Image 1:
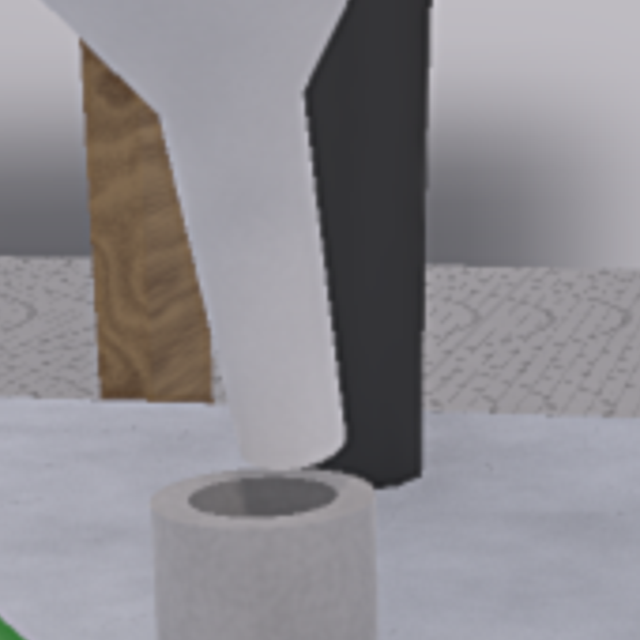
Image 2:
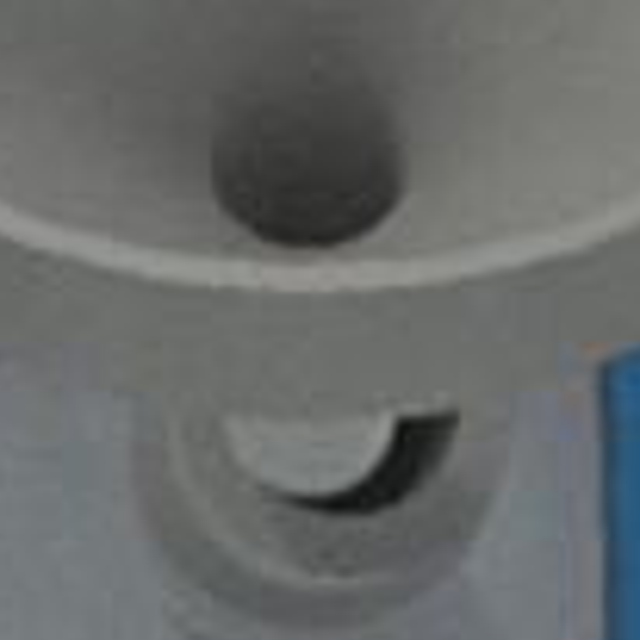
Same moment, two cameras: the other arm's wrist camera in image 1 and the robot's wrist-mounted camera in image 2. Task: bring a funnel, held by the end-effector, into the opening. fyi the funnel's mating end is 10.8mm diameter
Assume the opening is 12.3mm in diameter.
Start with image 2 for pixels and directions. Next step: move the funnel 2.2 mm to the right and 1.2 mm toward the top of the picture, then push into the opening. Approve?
Not yet. Swing the funnel's back end 3° to the right and 17° toward the bottom of the picture, pivoting on its leading end. Then make that move, and slide it straight in.
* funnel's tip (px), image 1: x=292, y=442
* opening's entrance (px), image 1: x=263, y=496
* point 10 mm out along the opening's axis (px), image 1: x=258, y=377
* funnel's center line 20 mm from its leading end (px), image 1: x=252, y=219
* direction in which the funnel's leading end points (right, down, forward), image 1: [0.10, 0.86, 0.50]
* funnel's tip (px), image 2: x=309, y=413
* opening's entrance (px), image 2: x=346, y=396
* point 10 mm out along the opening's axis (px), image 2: x=359, y=379
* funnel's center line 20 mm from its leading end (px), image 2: x=309, y=248
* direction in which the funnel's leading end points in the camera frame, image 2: [0.00, 0.59, 0.81]
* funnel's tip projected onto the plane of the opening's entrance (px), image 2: x=304, y=420
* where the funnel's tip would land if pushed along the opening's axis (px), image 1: x=294, y=496

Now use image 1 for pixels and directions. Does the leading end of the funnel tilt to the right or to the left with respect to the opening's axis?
right

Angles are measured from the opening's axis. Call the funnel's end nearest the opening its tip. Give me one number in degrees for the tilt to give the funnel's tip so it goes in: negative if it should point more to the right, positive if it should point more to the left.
+7°
